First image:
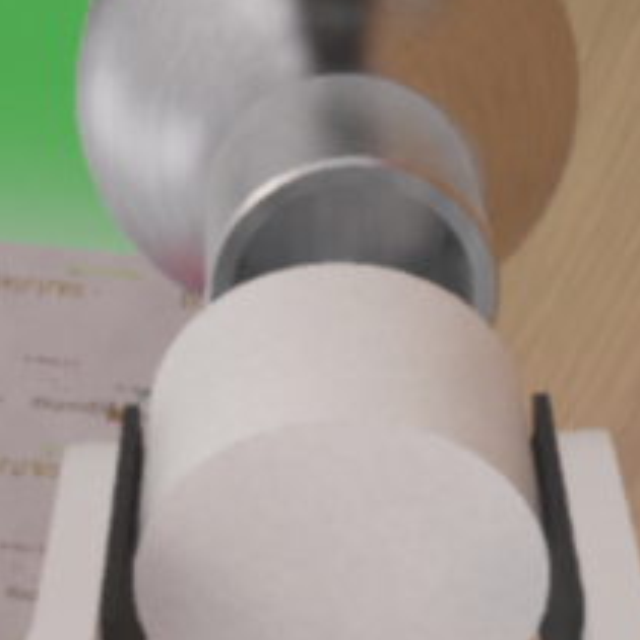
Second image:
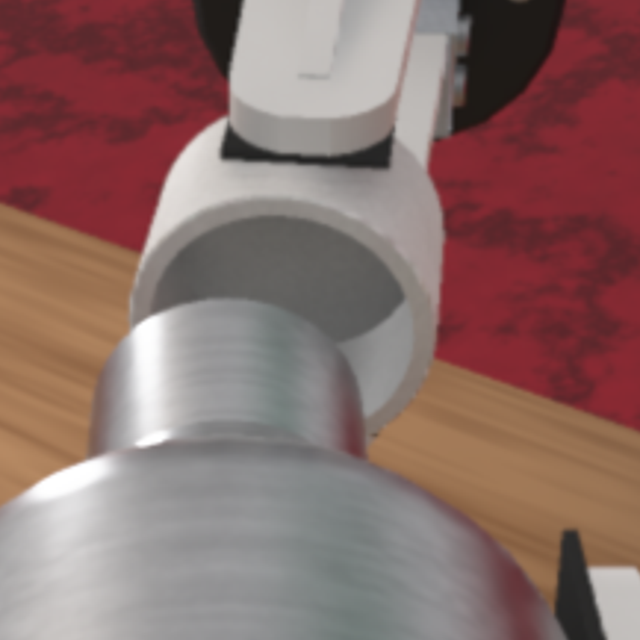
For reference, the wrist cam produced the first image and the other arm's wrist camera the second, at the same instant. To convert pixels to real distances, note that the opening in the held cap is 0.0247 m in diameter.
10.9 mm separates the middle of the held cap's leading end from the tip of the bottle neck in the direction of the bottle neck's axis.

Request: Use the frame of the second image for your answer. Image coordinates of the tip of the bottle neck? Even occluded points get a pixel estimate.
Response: [227, 413]
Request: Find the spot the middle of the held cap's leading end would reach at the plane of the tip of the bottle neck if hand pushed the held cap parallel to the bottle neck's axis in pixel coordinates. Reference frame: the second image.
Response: [283, 394]
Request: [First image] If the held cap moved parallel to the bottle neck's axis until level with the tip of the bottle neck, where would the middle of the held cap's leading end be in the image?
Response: [330, 352]
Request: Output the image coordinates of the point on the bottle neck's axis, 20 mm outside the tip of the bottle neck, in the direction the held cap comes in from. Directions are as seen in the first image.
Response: [368, 419]
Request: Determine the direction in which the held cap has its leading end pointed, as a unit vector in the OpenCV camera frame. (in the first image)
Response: [-0.01, -0.51, 0.86]
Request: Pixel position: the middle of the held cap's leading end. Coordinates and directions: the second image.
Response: [280, 331]
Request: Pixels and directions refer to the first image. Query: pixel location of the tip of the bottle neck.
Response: [353, 296]
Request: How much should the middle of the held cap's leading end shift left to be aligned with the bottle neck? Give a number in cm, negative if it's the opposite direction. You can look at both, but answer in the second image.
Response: 0.5
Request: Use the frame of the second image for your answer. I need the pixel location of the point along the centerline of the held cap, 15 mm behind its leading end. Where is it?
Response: [296, 250]
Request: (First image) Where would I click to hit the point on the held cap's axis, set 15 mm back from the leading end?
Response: [340, 546]
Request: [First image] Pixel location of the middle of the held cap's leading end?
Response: [336, 418]
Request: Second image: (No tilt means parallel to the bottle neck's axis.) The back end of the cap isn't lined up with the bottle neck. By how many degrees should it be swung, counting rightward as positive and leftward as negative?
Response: -7°
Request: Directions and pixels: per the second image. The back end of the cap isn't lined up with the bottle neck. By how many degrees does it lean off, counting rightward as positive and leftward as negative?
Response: +7°
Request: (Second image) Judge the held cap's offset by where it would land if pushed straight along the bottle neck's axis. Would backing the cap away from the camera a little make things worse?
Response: No
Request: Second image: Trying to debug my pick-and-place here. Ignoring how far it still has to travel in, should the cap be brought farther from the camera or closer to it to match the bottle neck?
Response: Farther
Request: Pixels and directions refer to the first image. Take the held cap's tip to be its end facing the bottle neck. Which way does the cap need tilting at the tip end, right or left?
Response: Left
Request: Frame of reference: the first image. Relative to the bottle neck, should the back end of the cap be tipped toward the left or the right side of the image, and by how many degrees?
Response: Toward the right side, 2 degrees
